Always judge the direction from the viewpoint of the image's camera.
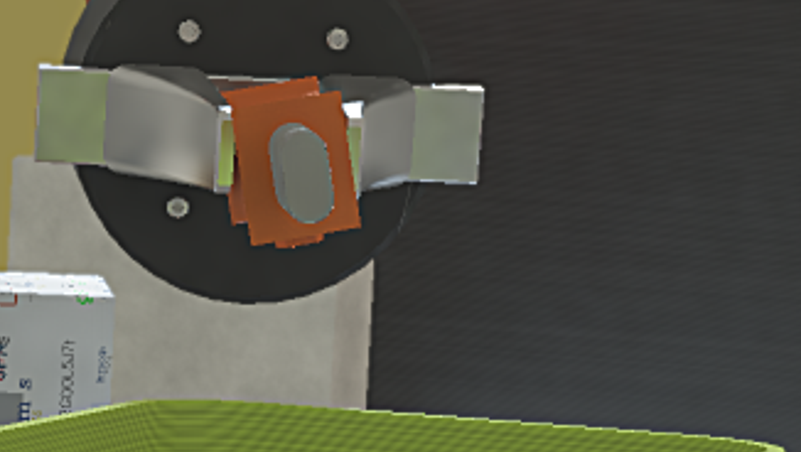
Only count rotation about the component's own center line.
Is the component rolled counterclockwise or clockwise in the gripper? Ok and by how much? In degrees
13° counterclockwise
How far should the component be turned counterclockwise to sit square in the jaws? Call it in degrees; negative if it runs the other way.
-13
